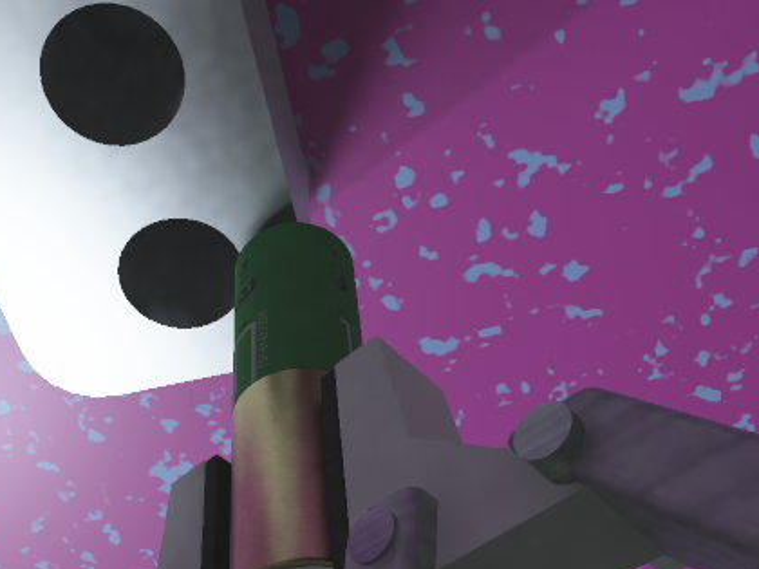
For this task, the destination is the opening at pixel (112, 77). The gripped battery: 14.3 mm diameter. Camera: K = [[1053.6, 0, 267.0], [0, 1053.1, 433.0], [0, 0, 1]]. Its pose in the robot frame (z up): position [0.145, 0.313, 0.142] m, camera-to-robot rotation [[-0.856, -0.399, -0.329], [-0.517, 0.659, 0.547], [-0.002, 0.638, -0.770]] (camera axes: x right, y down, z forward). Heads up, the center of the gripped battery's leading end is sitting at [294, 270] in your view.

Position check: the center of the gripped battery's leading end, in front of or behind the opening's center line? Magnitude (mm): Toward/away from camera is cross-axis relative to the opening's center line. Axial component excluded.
behind, 21 mm
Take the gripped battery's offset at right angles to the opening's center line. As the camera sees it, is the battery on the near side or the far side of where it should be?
the far side
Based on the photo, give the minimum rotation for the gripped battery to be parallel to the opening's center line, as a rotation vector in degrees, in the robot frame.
[4, 3, 0]
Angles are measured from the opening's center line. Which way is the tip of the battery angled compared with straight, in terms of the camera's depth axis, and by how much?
Toward the camera, 5°
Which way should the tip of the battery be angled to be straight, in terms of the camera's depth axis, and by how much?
Away from the camera, 5°
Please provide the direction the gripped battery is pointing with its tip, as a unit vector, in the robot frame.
[0.05, -0.07, -1.00]
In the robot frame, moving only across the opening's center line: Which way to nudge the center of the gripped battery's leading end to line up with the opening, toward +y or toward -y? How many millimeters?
-y, 10 mm
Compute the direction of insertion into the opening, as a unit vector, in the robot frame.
[0.00, 0.00, -1.00]
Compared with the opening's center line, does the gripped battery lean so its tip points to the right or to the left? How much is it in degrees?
left, 1°
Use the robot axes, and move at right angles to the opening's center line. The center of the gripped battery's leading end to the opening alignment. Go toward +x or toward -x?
+x
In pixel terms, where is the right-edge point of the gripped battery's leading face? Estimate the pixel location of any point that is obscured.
[352, 276]
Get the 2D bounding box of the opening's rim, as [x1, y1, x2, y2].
[39, 3, 184, 145]
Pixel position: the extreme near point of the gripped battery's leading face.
[303, 220]
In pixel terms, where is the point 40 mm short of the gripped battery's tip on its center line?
[306, 524]
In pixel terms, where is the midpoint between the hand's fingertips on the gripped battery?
[301, 440]
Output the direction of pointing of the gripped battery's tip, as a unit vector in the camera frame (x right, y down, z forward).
[-0.01, -0.70, 0.71]
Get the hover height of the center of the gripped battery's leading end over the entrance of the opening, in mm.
1 mm
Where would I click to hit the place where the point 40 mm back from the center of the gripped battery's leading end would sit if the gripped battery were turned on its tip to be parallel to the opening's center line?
[302, 498]
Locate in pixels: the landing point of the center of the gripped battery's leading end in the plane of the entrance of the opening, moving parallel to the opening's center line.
[294, 267]
